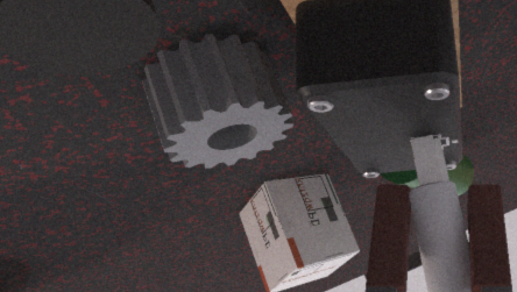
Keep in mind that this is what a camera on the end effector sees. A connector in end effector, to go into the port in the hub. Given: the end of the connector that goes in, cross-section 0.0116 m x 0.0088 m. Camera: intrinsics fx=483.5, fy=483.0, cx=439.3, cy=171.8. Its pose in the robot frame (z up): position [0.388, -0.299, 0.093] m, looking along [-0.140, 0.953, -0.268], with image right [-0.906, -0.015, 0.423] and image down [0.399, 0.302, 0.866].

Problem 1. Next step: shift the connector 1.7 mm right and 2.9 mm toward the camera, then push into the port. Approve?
Not yet. That move goes the wrong way. Tilt the connector's tail end 6.8° left, pivoting on its leading end. Twist it 3.3° counterclockwise, as seen from its tail end. Move the connector 1.7 mm right and 2.9 mm away from the camera. Then push it straight in.

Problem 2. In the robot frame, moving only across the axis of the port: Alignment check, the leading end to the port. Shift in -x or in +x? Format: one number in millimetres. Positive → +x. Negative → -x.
-1.7

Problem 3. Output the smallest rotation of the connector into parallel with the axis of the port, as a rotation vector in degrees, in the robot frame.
[-1, 7, 0]

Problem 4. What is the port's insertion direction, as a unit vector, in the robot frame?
[-0.34, -0.03, -0.94]
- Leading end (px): [422, 143]
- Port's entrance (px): [427, 143]
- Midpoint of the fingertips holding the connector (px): [439, 196]
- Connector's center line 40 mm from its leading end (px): [449, 273]
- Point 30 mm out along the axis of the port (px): [435, 239]

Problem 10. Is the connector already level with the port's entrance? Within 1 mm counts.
Yes
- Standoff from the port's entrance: 0.8 mm
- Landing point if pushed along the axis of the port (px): [421, 140]
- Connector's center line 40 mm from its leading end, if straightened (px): [432, 276]
